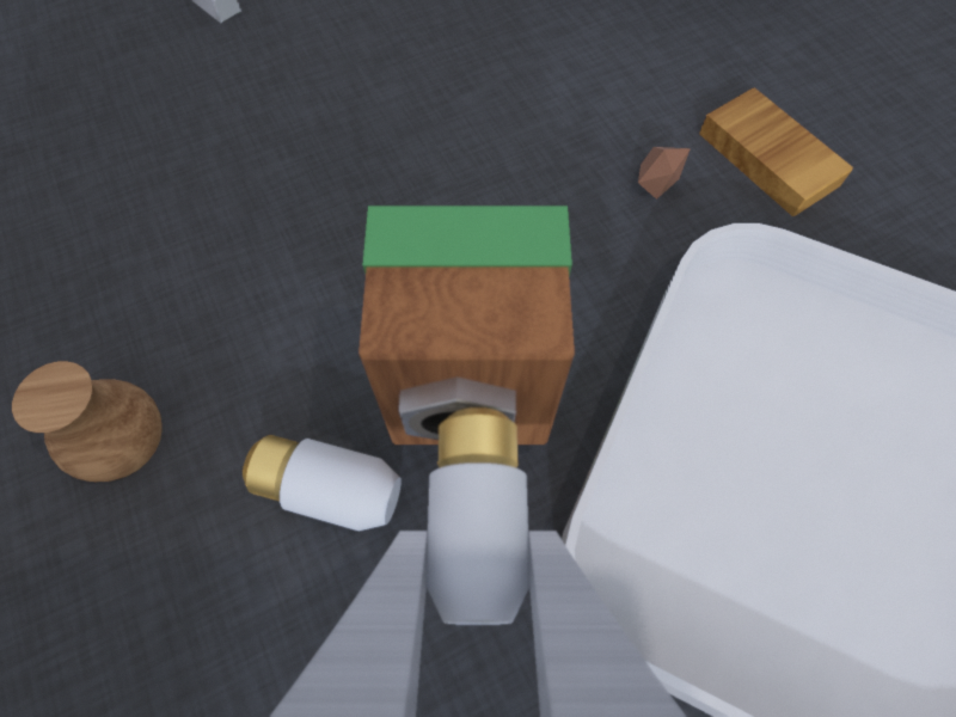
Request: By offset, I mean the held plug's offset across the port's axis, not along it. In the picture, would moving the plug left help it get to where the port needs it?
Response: Yes
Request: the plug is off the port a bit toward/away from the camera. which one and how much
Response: toward, 9 mm
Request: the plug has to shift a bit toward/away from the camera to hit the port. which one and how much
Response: away, 9 mm
